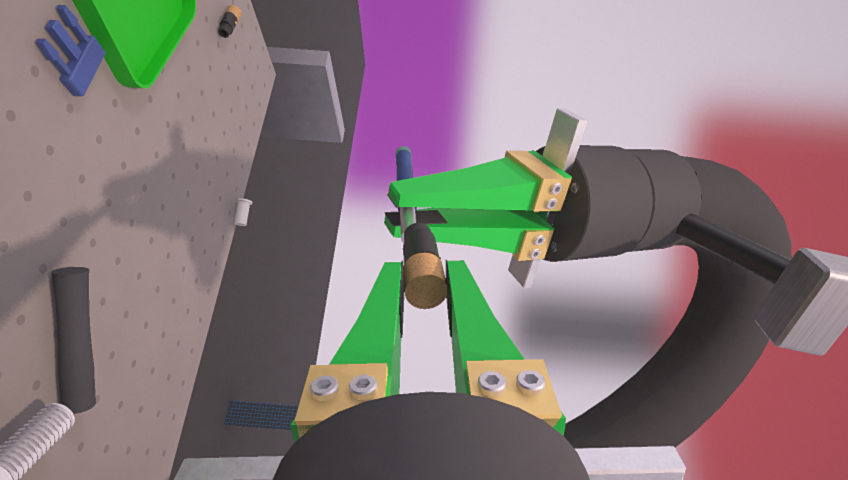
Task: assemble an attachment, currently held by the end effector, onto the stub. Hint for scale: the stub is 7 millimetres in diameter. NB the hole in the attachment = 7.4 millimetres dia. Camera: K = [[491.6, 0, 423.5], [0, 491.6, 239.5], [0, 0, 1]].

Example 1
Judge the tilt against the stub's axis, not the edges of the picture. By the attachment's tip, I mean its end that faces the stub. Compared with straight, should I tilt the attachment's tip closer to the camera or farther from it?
Farther from the camera.
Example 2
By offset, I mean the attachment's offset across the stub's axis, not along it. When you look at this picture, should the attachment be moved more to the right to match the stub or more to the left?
left
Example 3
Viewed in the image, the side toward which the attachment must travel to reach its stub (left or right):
Left
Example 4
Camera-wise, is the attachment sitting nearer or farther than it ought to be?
nearer
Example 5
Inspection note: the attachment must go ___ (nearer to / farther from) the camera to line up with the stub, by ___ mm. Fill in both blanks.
Farther from, 2.6 mm
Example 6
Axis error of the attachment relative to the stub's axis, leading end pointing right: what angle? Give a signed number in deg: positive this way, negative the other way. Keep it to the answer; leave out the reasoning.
-1
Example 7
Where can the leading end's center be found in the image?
(417, 234)
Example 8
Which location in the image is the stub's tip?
(409, 237)
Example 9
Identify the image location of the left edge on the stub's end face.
(400, 238)
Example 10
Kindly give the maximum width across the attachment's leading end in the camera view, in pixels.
28 px
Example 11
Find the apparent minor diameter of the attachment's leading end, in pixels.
24 px
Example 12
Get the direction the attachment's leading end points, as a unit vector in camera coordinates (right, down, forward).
[-0.09, -0.50, 0.86]
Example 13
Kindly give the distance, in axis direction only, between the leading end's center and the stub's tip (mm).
2.6 mm
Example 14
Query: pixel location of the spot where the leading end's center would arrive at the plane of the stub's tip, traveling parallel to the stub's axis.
(417, 231)
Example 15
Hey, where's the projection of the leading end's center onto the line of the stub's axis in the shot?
(409, 240)
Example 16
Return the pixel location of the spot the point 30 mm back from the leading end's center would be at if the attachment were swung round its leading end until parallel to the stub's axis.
(421, 274)
